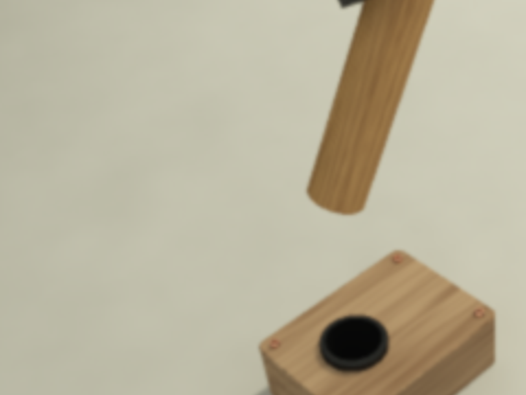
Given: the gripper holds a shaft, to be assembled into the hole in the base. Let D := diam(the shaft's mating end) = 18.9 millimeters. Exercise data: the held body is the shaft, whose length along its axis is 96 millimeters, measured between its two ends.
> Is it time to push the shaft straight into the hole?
No. Tilt the shaft's top 24 degrees to the left and 13 degrees toward the viewer, pivoting on its leading end. Move the shaft 1.1 mm away from the viewer. Then slide it straight in.

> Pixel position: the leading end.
[334, 201]

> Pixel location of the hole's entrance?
[353, 339]

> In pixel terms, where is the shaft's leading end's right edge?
[360, 207]

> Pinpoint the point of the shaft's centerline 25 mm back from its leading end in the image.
[358, 127]

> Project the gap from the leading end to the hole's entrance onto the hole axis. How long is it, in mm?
64.0 mm

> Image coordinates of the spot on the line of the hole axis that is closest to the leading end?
[333, 199]

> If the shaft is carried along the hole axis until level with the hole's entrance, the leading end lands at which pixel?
[355, 341]

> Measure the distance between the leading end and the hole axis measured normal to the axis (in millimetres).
1.2
